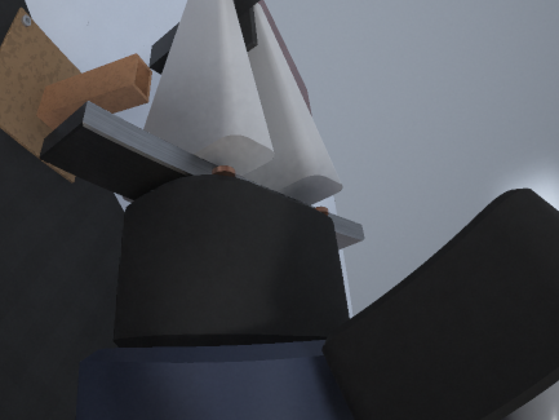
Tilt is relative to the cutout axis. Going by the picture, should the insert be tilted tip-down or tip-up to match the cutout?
tip-up

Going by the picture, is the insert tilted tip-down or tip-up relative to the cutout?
tip-down

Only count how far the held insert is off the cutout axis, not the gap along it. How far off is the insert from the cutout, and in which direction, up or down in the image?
5 mm up

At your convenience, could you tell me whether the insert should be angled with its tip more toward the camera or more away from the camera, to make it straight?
Toward

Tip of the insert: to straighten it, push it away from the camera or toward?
Toward

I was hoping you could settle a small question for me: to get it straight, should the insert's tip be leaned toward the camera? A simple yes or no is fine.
Yes
